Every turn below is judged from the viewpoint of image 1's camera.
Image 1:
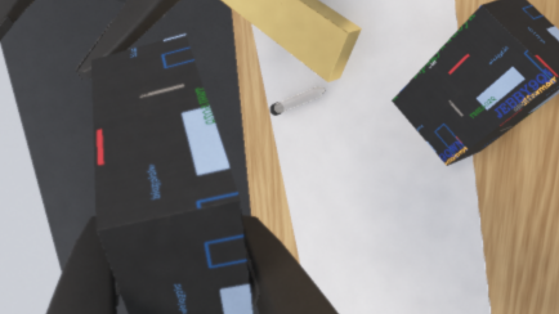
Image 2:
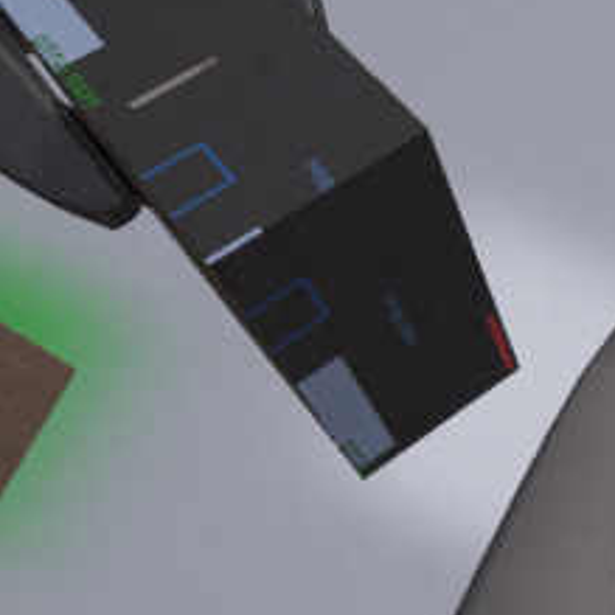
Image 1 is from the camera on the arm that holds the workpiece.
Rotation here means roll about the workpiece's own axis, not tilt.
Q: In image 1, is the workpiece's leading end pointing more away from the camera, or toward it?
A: away
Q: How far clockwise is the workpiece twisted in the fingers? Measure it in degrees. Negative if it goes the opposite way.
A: -16
